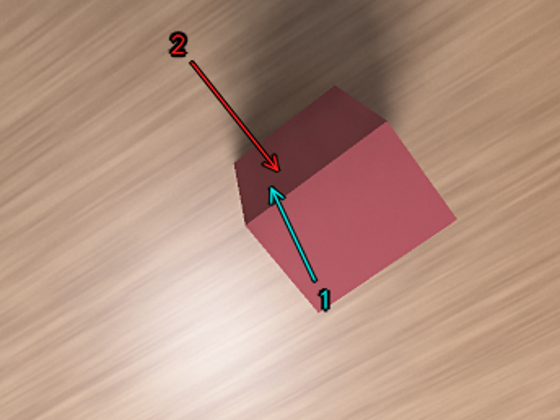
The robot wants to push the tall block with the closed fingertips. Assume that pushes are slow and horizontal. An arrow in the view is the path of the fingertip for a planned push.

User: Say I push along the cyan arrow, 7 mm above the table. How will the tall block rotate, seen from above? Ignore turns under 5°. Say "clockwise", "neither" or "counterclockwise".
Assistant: clockwise
